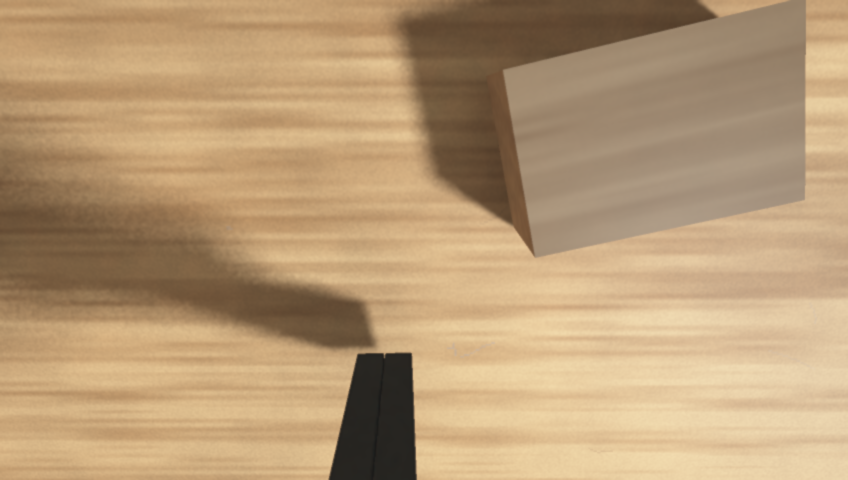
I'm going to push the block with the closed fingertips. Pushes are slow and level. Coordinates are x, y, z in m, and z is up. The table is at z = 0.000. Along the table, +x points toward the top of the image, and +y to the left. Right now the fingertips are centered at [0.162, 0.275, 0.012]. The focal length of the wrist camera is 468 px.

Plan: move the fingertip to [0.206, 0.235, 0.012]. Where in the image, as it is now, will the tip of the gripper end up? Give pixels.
[577, 188]

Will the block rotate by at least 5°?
No

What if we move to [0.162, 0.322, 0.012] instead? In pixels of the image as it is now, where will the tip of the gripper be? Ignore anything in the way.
[182, 373]

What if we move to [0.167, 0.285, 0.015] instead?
[343, 361]

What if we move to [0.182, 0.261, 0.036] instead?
[458, 349]
